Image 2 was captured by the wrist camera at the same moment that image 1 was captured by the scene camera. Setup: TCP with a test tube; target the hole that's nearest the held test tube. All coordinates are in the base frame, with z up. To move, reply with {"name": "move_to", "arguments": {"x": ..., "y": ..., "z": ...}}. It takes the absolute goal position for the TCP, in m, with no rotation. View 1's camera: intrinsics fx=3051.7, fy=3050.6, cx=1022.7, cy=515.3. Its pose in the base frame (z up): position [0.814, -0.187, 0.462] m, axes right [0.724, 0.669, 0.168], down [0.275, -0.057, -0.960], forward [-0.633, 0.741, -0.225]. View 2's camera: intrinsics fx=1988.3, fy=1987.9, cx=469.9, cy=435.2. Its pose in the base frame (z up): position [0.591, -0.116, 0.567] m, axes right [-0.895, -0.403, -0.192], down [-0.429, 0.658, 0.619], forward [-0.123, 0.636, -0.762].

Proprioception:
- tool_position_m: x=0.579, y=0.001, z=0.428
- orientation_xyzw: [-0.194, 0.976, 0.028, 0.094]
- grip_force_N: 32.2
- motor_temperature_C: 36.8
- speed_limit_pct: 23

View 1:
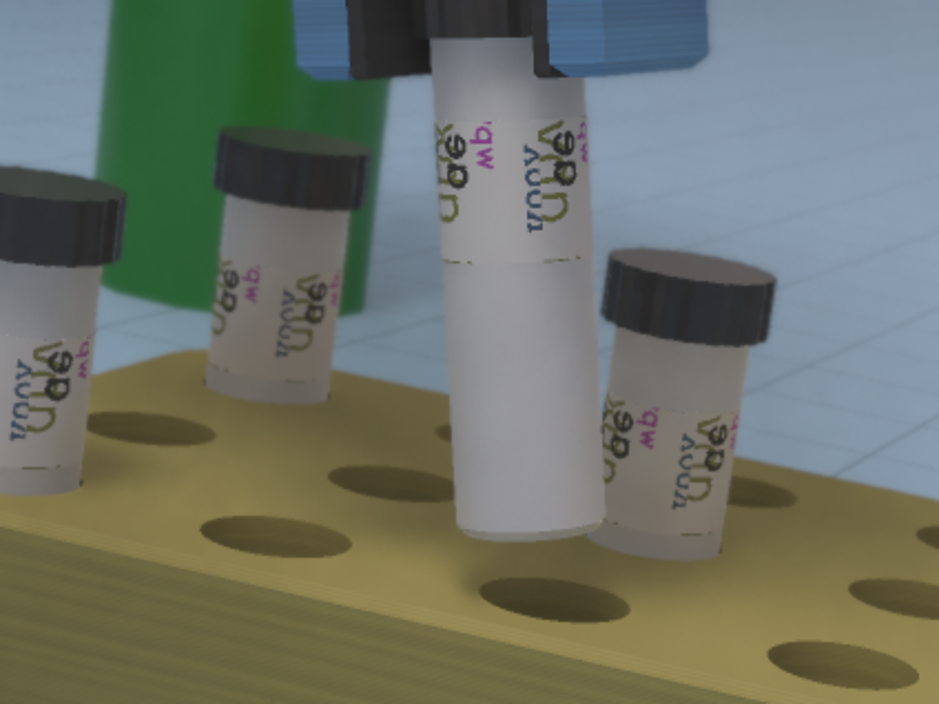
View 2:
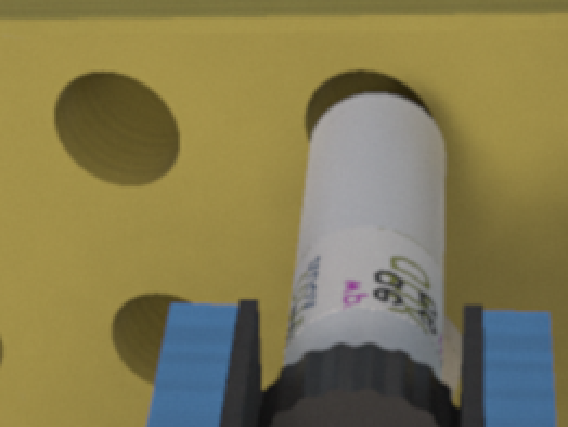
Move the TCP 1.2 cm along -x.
{"name": "move_to", "arguments": {"x": 0.567, "y": 0.001, "z": 0.428}}
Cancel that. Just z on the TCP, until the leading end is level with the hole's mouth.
{"name": "move_to", "arguments": {"x": 0.579, "y": 0.001, "z": 0.421}}
